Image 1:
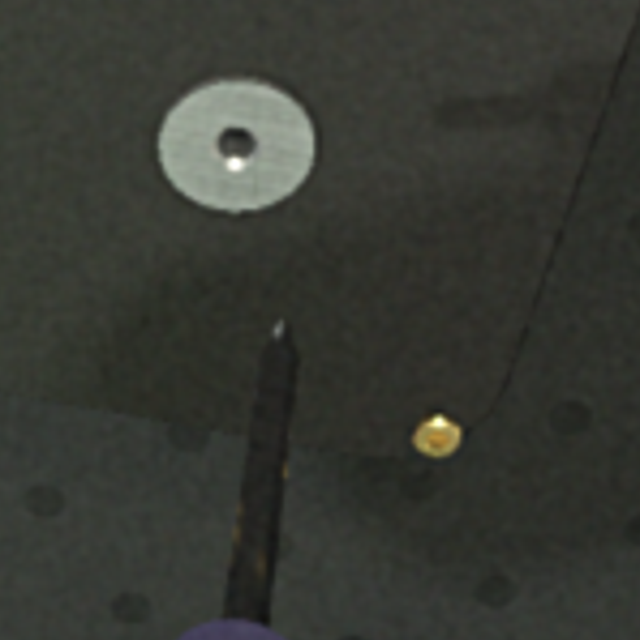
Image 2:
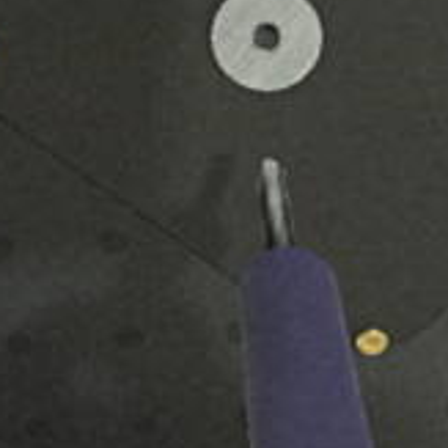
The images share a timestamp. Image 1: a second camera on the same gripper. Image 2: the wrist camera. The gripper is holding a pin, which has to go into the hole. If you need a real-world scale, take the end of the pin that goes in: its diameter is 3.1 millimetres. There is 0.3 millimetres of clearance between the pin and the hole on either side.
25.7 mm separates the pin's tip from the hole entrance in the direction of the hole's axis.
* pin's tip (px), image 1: (284, 320)
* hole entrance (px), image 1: (236, 147)
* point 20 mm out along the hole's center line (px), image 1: (243, 290)
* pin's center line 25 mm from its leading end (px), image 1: (252, 565)
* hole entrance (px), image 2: (266, 38)
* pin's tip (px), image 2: (268, 160)
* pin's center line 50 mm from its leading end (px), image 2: (300, 378)
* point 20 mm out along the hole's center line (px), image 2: (266, 108)
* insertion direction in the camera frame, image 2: [-0.03, -0.64, 0.77]
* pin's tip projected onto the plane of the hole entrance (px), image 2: (267, 65)
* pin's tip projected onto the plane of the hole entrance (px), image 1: (271, 131)
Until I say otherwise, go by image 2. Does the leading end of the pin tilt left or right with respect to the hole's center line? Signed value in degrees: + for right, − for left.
-3
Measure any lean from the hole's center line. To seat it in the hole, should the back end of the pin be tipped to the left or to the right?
left
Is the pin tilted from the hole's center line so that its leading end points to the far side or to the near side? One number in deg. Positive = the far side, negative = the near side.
7
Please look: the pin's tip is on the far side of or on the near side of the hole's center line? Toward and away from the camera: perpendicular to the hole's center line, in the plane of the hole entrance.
far side
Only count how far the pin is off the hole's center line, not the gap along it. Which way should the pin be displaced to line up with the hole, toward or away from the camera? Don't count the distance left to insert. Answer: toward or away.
toward
